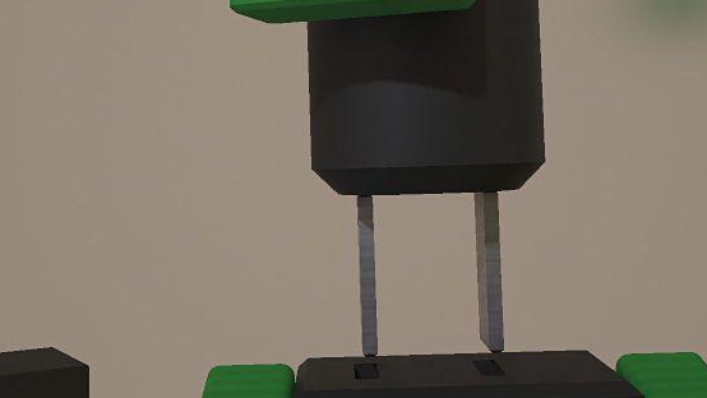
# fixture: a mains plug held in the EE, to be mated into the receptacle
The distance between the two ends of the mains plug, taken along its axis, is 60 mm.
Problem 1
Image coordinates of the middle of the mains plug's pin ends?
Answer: [430, 349]

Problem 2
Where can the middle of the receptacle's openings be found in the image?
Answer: [427, 369]

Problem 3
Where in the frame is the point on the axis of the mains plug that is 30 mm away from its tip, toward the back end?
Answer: [420, 62]

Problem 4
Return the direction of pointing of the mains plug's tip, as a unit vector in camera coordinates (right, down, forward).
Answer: [0.03, 1.00, -0.05]

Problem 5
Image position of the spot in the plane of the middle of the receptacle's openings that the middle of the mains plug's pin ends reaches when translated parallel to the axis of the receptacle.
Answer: [431, 369]

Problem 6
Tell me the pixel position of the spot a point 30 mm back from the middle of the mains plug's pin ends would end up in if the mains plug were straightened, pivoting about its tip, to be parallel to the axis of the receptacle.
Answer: [421, 62]

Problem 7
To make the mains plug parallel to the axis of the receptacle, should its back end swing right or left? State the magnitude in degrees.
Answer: 0°

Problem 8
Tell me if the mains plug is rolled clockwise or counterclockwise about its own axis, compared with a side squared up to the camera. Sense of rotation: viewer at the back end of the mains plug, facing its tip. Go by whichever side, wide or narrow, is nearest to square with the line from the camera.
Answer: counterclockwise

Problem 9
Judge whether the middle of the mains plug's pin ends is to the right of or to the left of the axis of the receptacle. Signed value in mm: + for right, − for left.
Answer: 0.4

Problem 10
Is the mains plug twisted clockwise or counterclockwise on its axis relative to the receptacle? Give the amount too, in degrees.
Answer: 0°

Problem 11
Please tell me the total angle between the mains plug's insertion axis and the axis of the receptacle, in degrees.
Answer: 0°

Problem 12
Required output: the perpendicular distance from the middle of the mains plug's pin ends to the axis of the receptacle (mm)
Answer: 0.4 mm
